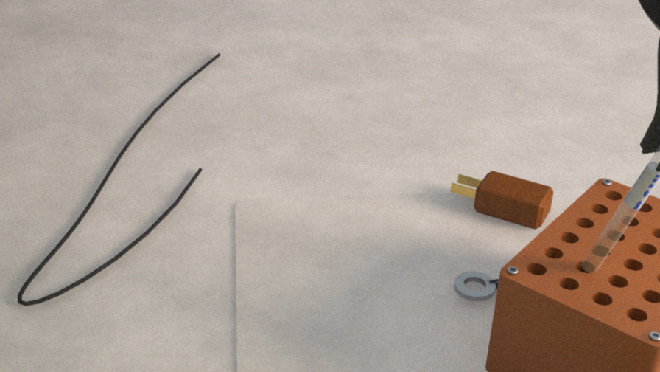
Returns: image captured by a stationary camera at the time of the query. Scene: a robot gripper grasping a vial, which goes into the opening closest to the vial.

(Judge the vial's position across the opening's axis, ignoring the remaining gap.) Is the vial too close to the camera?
Yes.
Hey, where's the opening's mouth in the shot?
(585, 266)
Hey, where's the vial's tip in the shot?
(588, 267)
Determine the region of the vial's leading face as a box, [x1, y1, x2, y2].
[581, 261, 595, 273]
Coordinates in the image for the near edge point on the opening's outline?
(583, 272)
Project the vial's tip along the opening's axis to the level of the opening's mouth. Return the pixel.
(588, 269)
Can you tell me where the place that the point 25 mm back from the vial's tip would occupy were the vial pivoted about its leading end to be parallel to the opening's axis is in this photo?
(597, 225)
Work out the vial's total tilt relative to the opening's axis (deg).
17.1
